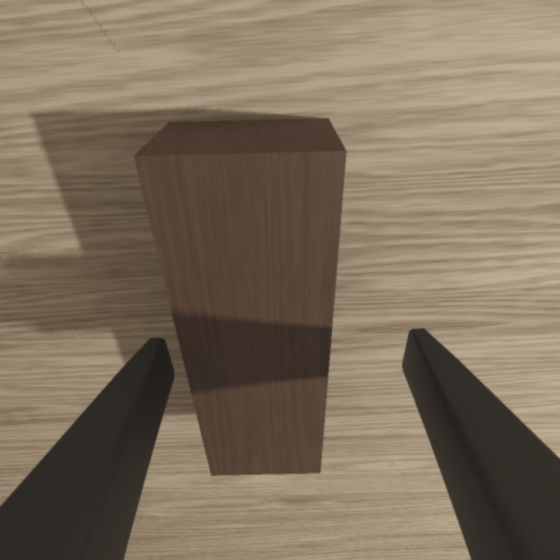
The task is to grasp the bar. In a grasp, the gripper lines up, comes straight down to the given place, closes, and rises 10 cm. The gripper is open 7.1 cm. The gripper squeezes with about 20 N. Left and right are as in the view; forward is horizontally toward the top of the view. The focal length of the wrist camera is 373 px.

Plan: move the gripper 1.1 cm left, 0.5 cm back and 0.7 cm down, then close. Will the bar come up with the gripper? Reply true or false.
true

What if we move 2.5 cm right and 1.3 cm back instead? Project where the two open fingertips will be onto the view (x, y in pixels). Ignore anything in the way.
(254, 383) and (474, 376)

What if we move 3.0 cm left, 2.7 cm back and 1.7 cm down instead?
(113, 373) and (299, 366)

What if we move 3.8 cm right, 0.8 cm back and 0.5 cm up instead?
(295, 385) and (529, 377)
